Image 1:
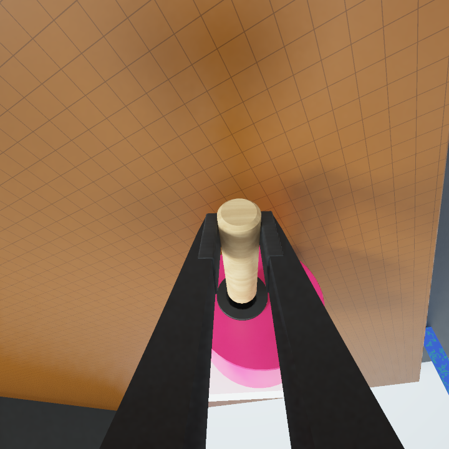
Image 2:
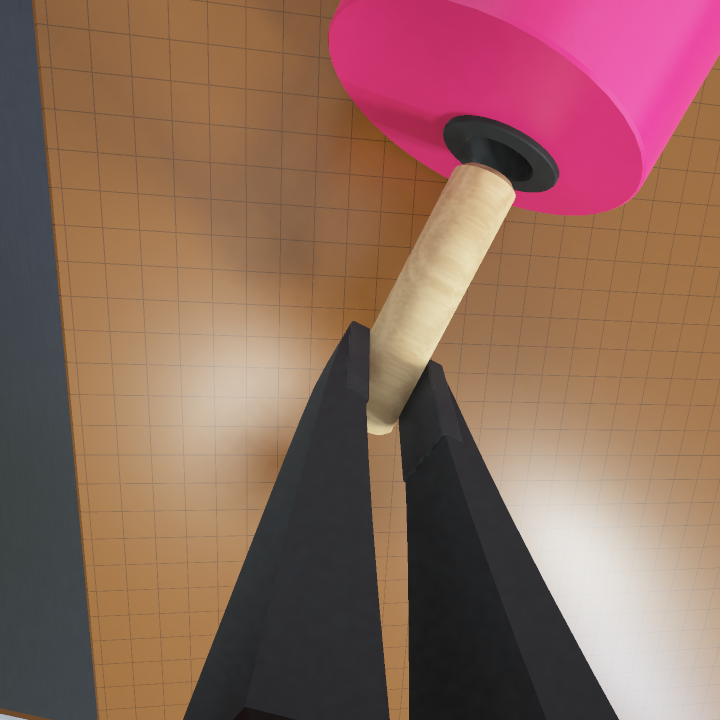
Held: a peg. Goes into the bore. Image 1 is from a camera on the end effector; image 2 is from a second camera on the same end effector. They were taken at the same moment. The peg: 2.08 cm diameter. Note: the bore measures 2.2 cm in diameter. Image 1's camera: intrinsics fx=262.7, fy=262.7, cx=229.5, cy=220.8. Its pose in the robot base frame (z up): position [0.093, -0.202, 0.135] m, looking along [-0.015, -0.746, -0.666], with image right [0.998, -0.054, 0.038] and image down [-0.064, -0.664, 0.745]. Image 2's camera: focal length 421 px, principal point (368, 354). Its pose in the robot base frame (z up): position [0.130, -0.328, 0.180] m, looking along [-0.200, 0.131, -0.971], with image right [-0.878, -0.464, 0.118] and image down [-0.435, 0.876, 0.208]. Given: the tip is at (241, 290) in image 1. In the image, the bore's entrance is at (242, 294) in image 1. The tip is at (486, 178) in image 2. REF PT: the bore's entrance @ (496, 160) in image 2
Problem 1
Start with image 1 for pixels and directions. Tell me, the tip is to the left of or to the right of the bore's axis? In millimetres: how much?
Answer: 0 mm
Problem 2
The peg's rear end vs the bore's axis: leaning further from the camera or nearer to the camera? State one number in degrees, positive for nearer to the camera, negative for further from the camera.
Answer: 3
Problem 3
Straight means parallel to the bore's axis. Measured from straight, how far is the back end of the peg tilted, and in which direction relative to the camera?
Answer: 3°, toward the camera
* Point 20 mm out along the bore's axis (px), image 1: (241, 280)
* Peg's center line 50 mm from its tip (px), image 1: (240, 252)
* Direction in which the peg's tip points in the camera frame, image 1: [0.05, 0.63, 0.77]
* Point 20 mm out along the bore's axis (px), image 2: (464, 220)
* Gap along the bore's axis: 6 mm
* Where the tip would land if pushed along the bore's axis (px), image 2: (496, 160)
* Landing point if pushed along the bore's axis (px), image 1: (242, 294)
